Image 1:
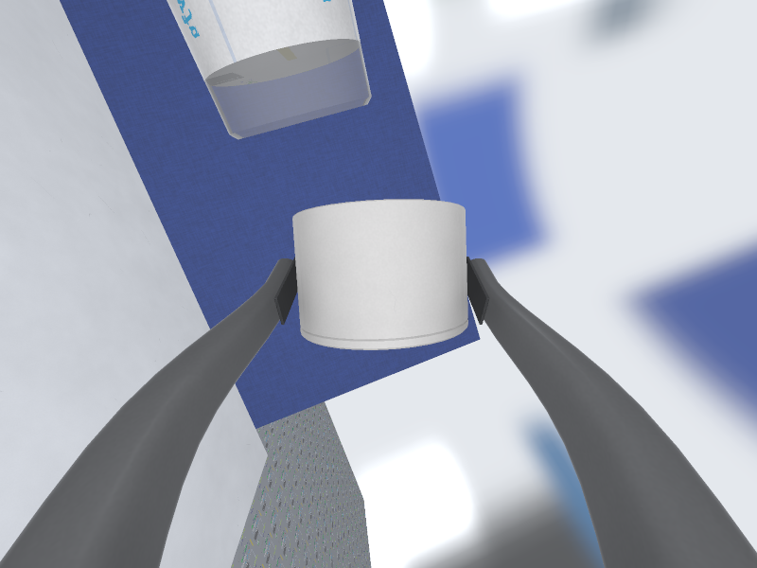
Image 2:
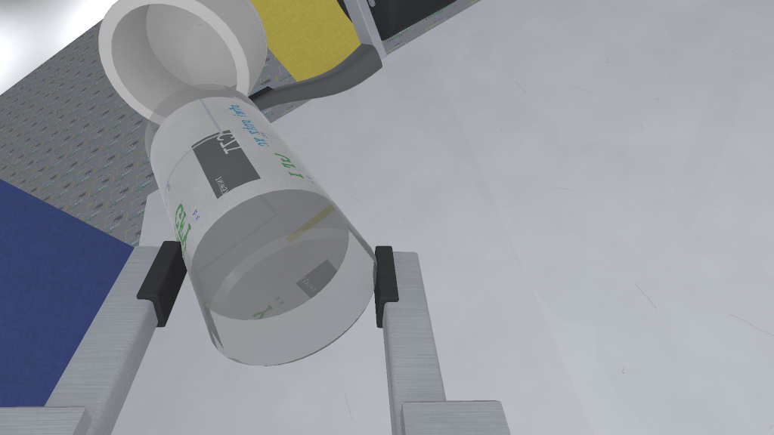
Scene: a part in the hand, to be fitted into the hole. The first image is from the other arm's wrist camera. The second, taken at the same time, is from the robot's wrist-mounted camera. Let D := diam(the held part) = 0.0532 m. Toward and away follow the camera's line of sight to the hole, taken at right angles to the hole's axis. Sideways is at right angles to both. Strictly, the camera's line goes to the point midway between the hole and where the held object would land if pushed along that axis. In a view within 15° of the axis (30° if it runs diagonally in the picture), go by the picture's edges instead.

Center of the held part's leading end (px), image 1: [304, 121]
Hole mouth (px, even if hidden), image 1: [378, 216]
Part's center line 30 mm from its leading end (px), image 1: [269, 16]
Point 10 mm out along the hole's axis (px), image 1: [377, 192]
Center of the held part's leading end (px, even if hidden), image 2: [208, 138]
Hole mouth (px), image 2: [175, 67]
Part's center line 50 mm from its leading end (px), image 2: [239, 194]
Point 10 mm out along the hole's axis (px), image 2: [168, 75]
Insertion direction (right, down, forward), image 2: [0.00, -0.62, 0.78]
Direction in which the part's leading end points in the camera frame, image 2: [-0.50, -0.54, 0.67]
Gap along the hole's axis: 34.5 mm
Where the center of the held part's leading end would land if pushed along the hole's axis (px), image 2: [227, 105]
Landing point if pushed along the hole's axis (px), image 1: [310, 215]

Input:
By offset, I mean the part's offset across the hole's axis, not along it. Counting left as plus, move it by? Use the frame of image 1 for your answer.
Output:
-27.5 mm

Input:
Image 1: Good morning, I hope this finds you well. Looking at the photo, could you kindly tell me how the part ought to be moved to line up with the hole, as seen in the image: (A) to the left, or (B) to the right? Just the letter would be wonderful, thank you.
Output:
B

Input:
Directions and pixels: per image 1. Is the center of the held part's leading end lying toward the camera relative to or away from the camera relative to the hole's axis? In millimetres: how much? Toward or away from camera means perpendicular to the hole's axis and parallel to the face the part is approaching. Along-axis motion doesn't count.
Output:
Toward, 9.9 mm

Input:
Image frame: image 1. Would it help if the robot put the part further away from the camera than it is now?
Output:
Yes

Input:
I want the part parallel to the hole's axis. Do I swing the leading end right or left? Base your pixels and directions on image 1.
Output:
Left

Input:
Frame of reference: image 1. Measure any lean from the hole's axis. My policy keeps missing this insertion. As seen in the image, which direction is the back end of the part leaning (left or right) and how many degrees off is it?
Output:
Left, 13 degrees

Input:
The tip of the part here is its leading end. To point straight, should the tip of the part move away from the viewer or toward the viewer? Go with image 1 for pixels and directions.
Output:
toward

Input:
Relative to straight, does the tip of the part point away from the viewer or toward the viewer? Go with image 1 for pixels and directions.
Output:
away
